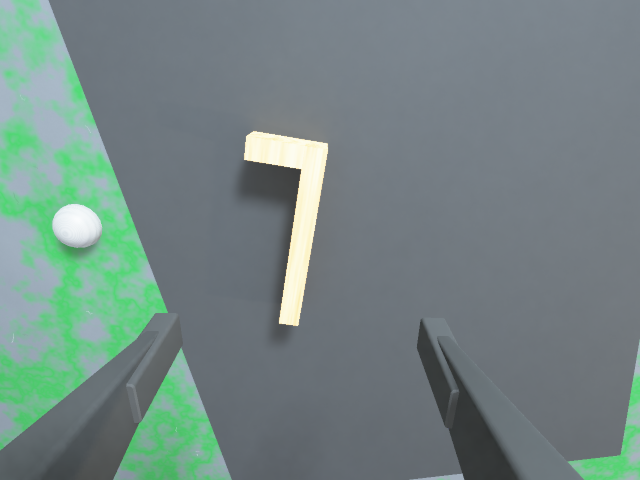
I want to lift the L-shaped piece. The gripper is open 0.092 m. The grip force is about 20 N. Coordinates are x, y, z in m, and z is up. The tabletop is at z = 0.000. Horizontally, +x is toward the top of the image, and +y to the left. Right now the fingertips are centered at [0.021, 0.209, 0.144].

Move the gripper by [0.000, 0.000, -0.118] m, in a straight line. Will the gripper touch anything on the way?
No
